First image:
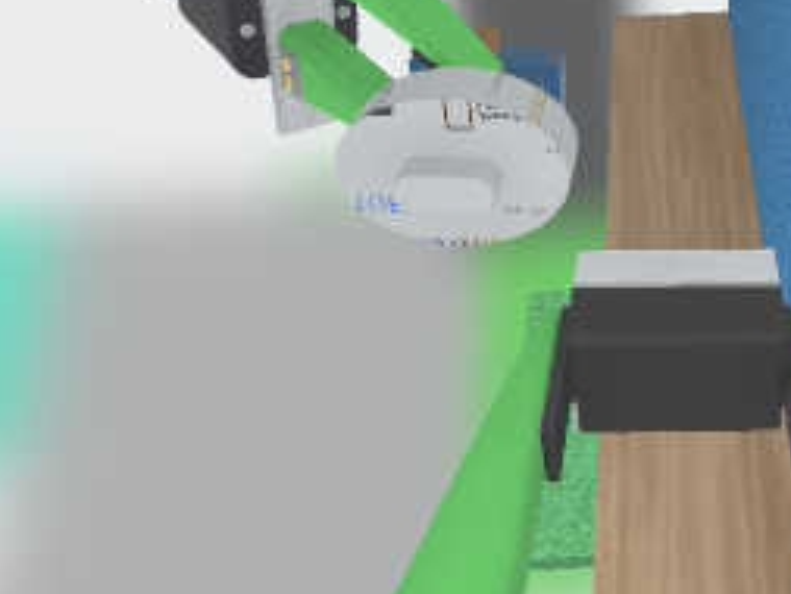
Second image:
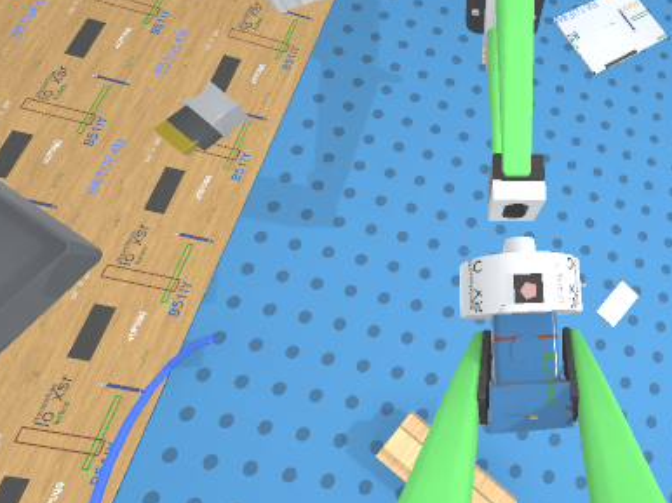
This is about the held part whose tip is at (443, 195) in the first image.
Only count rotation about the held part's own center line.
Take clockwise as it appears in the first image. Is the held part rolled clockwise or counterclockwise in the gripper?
Counterclockwise
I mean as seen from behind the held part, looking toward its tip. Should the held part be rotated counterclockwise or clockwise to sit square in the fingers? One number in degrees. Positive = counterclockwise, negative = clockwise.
6
